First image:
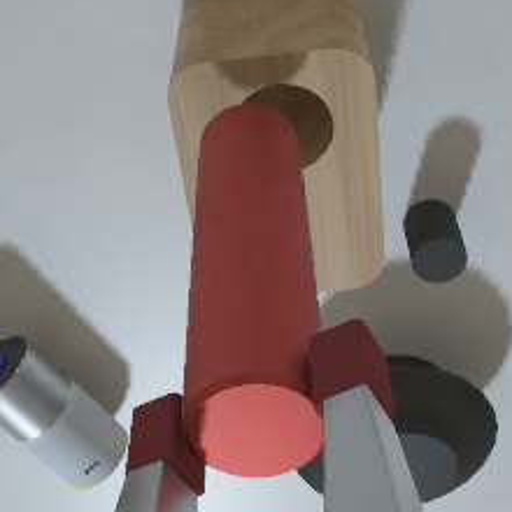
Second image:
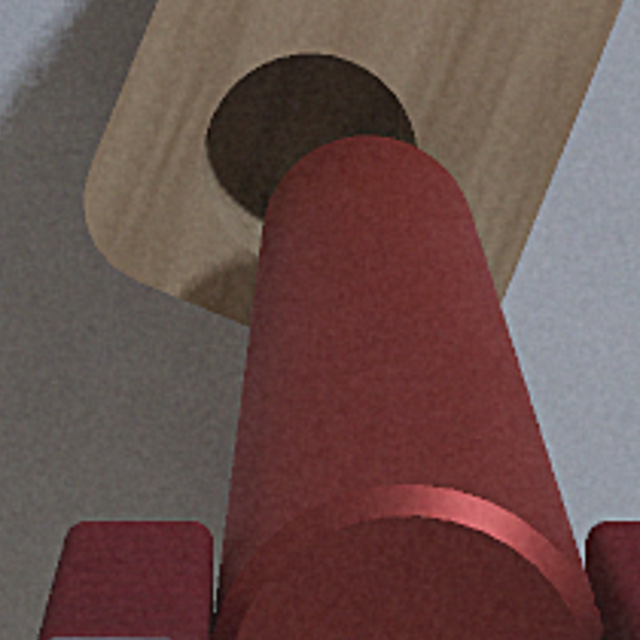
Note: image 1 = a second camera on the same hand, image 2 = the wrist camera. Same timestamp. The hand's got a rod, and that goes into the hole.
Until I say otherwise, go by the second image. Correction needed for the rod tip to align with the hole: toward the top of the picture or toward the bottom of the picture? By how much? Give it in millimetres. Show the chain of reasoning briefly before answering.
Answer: Leading end at [368, 238], hole at [310, 161]
Gap along the axis ≈ 12.7 mm
Pushed straight in, it lands at [362, 213]
Its miss has a component of 51.9 px toward the bottom of the picture
Scale that way ≈ 8.04 px/mm
Offset = 51.9 / 8.04 = 6.5 mm
Answer: up, 6.5 mm
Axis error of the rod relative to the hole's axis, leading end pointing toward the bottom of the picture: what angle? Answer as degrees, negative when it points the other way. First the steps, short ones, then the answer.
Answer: Leading end at [368, 238]
50 mm back along its center line: [382, 399]
If it were straight, that would be at [398, 381]
The difference has a component of 17.6 px toward the bottom of the picture
At about 11.34 px/mm, that's 17.6 / 11.34 = 1.6 mm
Its tail end leans asin(1.6 / 50) = 2° that way, so its leading end points toward the top of the picture
Answer: -2
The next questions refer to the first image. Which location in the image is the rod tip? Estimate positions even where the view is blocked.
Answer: [249, 146]
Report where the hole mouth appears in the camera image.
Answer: [282, 129]
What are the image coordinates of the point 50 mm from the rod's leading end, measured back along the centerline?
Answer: [252, 262]
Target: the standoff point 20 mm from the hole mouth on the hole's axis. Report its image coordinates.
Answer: [285, 170]
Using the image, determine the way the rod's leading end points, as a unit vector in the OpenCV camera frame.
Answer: [-0.04, -0.56, 0.83]
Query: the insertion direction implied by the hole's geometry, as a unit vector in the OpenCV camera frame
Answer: [-0.03, -0.59, 0.81]
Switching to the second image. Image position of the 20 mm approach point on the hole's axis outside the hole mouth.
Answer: [314, 198]
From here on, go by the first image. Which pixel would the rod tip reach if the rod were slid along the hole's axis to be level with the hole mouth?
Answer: [249, 121]
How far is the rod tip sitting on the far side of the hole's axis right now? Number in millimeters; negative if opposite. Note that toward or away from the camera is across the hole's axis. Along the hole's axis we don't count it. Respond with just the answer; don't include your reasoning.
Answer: -2.8
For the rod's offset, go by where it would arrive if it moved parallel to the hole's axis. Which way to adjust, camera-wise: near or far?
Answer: Far.
